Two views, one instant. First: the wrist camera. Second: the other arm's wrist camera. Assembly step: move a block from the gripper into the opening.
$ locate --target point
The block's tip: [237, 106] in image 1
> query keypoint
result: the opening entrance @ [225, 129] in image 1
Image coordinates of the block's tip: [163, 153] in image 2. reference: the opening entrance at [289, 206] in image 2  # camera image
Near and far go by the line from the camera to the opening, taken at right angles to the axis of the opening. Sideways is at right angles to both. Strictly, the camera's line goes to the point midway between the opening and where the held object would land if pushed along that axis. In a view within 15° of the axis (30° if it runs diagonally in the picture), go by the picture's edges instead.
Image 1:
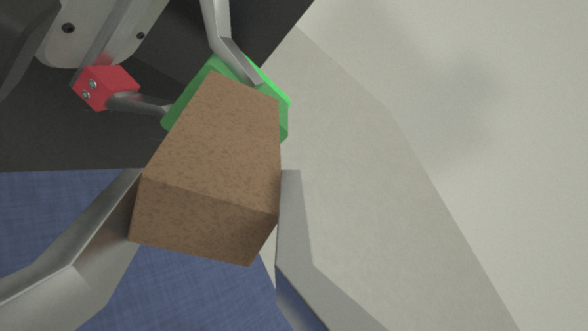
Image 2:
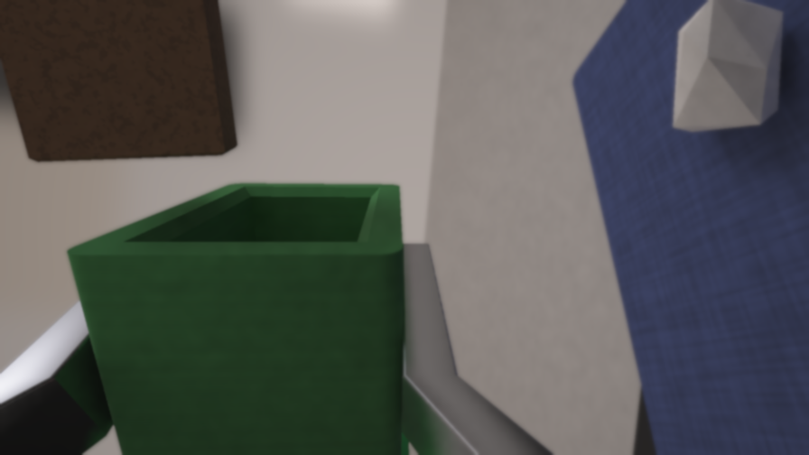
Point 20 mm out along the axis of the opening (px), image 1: [217, 150]
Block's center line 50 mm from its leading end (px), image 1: [218, 175]
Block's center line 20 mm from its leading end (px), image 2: [137, 17]
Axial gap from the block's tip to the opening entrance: 10.1 mm
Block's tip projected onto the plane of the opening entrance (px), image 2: [173, 212]
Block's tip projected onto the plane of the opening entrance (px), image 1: [241, 97]
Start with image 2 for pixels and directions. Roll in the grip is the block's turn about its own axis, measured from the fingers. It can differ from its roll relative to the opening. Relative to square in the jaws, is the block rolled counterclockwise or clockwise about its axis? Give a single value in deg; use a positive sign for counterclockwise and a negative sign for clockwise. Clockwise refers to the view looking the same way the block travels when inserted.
-26
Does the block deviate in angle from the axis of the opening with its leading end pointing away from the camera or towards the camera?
Towards
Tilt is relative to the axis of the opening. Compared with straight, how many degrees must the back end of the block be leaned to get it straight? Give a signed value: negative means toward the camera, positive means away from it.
-2°
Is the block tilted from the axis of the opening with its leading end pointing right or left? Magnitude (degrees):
Right, 1 deg
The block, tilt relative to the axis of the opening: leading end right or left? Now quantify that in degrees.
Right, 1 deg
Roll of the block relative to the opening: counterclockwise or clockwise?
Counterclockwise
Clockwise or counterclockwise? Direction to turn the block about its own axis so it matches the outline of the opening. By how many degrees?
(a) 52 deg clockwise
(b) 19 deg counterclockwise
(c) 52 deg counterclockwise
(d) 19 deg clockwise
d
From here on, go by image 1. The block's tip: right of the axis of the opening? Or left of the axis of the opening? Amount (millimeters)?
Right, 1.1 mm
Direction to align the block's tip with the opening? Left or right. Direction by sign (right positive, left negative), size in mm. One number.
-1.1
